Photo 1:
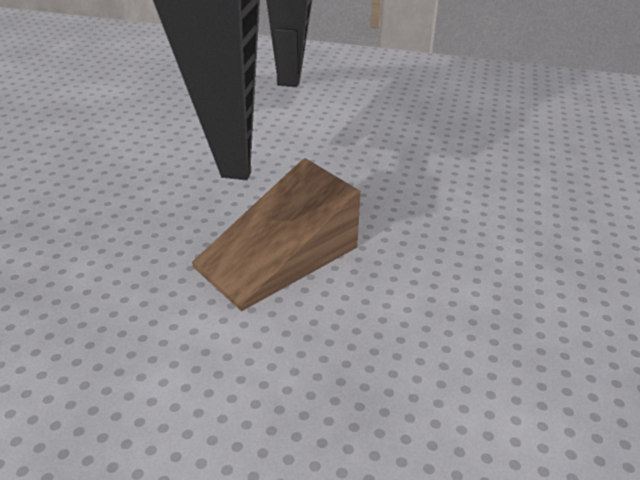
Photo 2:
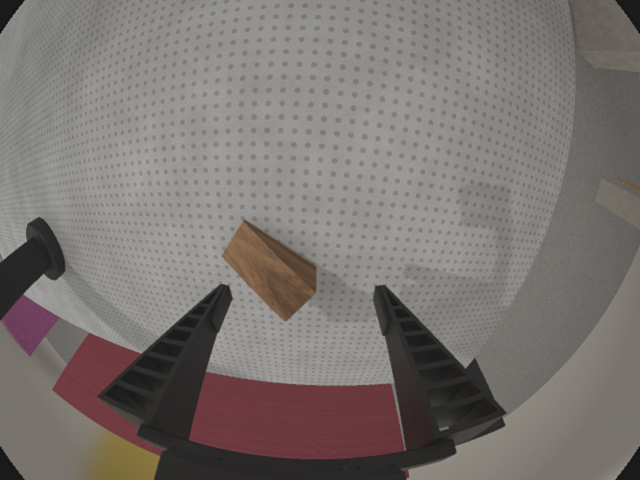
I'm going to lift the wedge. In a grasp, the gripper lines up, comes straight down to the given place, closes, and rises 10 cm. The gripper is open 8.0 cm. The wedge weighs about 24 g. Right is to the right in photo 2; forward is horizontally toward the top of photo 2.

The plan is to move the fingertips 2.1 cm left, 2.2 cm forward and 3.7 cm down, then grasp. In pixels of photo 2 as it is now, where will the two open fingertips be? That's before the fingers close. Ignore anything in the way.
[213, 229] and [332, 228]

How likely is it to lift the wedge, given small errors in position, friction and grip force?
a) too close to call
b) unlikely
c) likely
b
